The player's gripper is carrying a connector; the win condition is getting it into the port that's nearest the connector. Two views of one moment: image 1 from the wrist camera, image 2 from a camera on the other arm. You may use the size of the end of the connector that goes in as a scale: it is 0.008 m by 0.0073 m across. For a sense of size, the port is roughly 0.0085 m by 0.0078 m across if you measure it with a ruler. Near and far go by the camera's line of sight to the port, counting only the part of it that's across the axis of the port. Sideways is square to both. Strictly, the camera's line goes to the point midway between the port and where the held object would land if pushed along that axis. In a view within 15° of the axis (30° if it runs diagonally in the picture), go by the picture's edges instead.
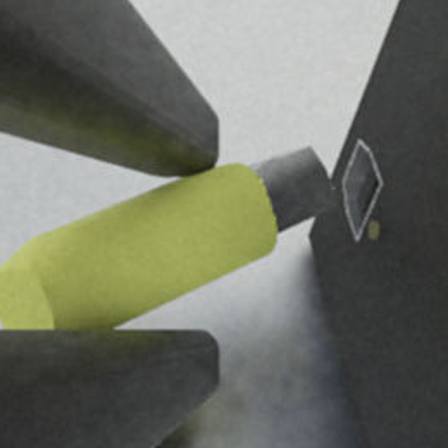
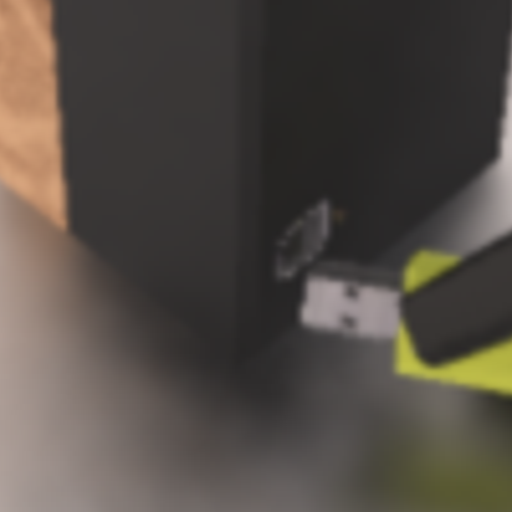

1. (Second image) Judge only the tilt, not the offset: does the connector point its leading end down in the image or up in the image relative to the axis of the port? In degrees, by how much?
27.2 degrees down

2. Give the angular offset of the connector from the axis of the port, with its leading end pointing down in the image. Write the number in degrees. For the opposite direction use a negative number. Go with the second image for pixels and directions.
27.2

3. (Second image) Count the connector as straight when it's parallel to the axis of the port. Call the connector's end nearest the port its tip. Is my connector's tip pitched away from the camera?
No.

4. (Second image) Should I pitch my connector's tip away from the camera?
Yes.

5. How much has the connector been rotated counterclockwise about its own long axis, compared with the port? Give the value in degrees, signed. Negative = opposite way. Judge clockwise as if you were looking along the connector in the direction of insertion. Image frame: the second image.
-40.1
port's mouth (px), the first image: (360, 186)
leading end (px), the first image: (306, 179)
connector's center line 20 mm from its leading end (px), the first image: (176, 237)
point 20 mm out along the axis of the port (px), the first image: (187, 179)
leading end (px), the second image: (308, 294)
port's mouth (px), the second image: (300, 243)
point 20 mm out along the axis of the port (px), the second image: (423, 333)
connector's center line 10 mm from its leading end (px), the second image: (389, 308)
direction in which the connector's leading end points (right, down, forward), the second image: [-0.95, -0.14, 0.30]
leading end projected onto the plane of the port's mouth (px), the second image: (280, 273)
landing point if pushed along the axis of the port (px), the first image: (345, 181)
